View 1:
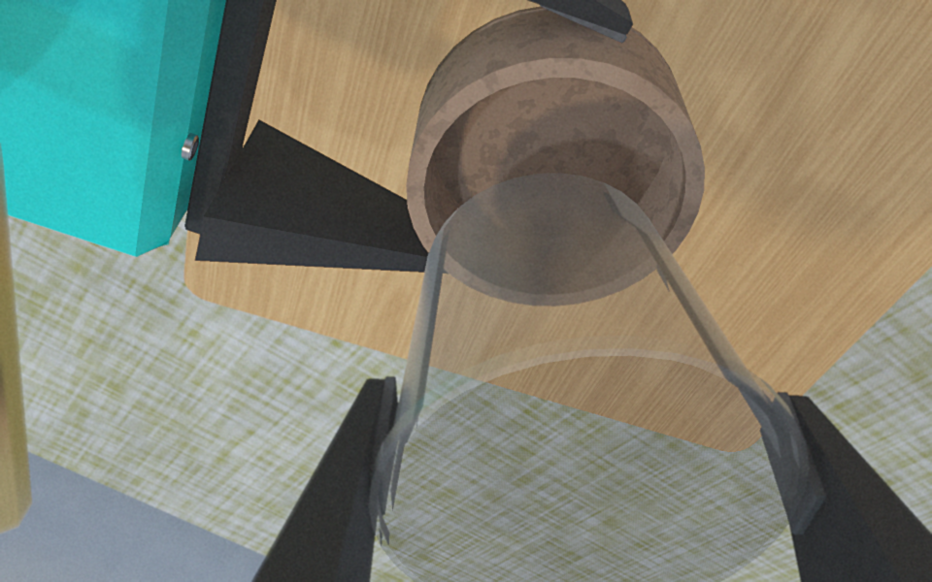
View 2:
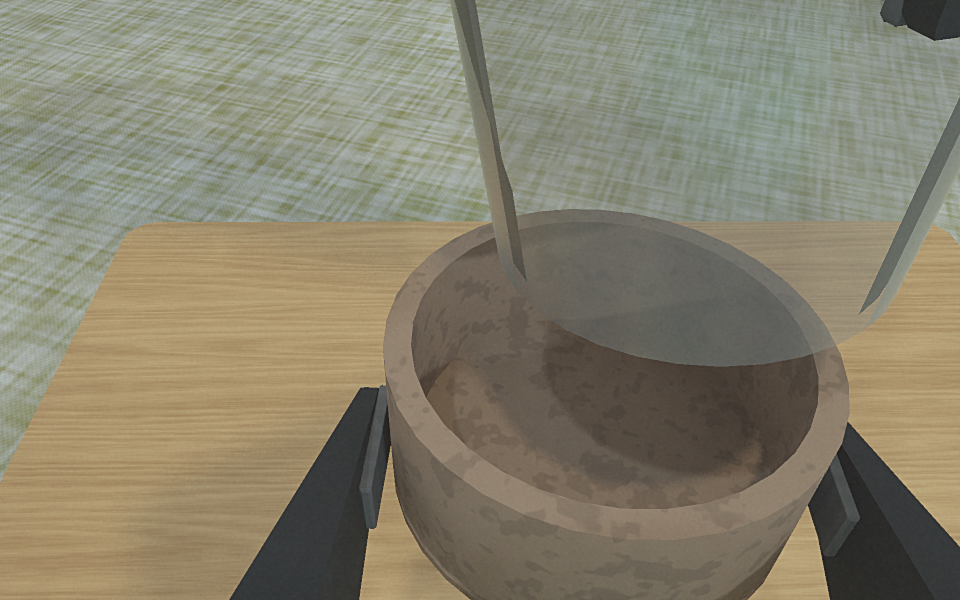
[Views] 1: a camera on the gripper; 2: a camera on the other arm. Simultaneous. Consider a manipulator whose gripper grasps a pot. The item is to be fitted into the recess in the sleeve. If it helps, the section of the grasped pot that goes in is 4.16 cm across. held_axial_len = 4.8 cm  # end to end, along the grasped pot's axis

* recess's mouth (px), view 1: (552, 199)
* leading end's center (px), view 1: (542, 278)
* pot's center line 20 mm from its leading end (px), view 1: (557, 354)
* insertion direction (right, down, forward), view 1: [0.05, -0.67, 0.74]
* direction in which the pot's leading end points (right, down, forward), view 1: [-0.02, -0.61, 0.79]
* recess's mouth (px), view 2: (610, 336)
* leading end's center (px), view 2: (689, 232)
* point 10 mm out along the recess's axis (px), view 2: (623, 272)
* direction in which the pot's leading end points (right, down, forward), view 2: [0.08, 0.77, 0.63]
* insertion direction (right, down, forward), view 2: [-0.03, 0.75, 0.66]
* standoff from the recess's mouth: 16 mm
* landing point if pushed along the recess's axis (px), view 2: (661, 336)
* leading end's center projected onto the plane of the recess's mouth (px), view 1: (540, 224)

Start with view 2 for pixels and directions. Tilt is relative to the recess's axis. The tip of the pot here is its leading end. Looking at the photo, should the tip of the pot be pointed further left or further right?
It should be pointed further left.

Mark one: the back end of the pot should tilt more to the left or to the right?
right

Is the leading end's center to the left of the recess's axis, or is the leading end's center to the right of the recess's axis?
right

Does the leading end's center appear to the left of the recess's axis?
no

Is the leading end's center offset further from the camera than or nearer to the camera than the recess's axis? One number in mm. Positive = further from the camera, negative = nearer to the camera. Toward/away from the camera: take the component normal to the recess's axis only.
2

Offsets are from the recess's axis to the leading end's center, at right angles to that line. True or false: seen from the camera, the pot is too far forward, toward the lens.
False

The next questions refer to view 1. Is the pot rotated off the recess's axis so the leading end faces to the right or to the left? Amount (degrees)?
4.6° left
